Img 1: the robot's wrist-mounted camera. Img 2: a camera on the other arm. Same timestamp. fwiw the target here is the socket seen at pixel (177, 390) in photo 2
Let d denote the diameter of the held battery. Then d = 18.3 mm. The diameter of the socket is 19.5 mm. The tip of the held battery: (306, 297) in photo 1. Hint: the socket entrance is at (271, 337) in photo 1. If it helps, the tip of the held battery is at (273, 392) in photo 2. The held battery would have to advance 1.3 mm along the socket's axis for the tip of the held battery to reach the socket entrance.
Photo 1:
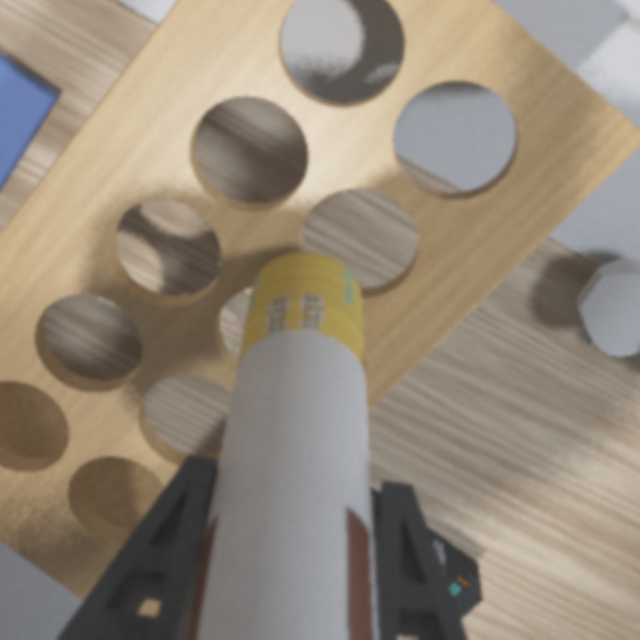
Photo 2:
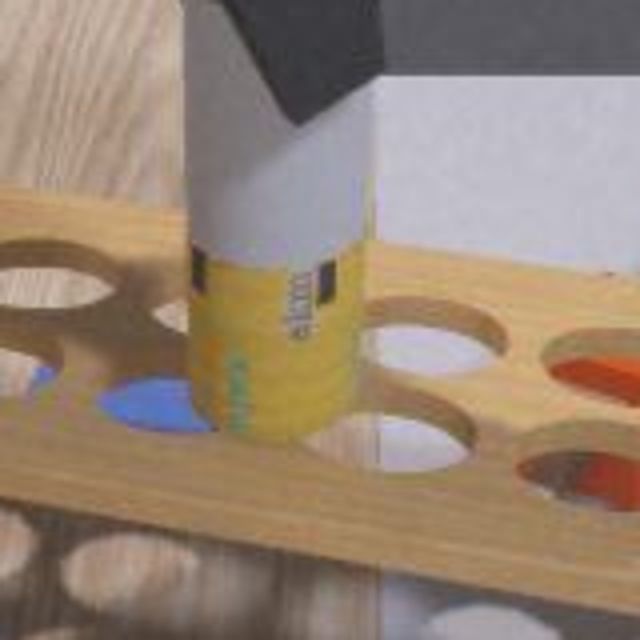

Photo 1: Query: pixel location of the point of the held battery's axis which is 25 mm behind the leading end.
(298, 407)
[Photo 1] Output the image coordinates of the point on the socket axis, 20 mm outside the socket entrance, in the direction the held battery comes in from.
(250, 410)
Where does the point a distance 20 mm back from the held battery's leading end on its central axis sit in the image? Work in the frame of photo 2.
(276, 225)
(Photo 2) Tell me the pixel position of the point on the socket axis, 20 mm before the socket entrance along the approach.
(190, 214)
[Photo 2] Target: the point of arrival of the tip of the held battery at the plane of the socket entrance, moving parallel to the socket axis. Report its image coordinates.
(271, 403)
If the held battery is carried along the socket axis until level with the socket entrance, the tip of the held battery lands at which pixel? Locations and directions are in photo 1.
(306, 293)
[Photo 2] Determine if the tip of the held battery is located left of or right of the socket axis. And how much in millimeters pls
10 mm right
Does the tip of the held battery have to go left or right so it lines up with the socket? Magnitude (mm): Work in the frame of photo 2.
10 mm left
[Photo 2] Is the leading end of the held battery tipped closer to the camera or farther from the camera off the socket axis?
Farther
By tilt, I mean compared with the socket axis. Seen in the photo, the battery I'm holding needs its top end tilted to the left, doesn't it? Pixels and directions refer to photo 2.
No
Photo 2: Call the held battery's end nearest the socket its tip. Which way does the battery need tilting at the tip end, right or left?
Left
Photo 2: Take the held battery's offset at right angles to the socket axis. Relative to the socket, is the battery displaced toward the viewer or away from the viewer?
Toward the viewer
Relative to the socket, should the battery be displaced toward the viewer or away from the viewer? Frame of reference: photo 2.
Away from the viewer
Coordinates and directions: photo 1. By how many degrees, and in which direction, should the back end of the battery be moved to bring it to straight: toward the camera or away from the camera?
6°, toward the camera
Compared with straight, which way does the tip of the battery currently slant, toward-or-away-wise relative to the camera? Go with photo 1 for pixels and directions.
Toward the camera
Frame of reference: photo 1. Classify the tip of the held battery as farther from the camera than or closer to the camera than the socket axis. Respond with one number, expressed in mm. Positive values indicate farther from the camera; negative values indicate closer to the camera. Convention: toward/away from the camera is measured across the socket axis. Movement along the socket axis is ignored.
-10
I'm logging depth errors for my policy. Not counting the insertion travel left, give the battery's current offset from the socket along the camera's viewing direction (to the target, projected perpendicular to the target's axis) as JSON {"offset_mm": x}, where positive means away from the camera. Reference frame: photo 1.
{"offset_mm": -10}
